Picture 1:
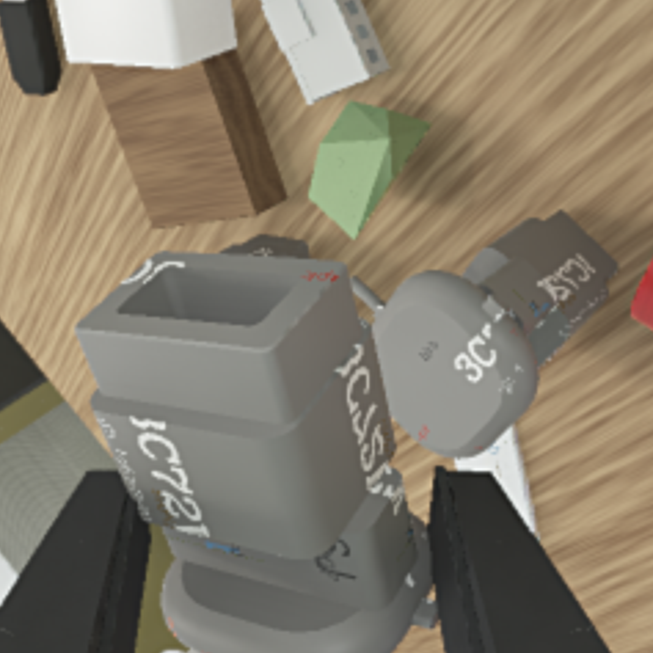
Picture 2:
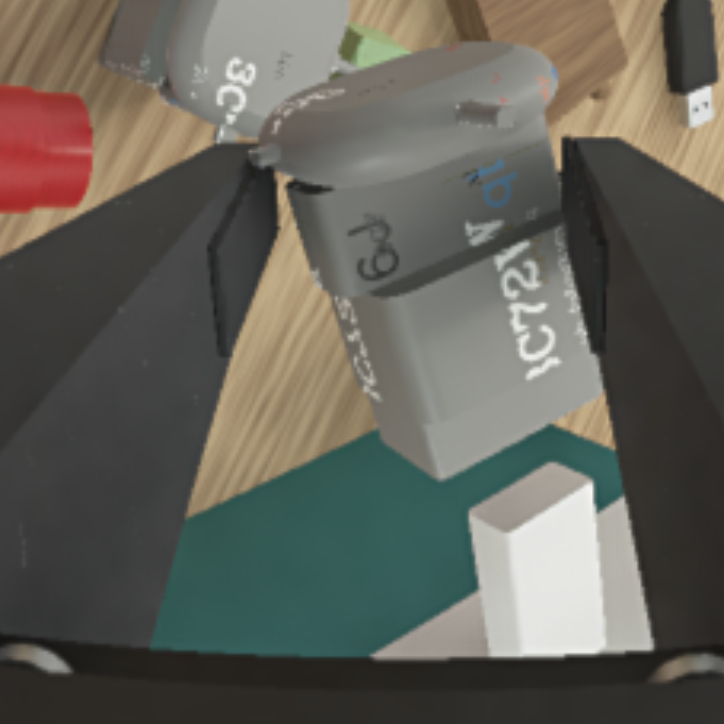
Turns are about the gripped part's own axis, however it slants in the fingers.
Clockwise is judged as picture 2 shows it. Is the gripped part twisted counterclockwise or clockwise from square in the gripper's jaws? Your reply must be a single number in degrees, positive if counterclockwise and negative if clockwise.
30
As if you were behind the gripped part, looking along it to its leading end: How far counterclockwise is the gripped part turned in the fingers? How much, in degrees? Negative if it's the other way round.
30
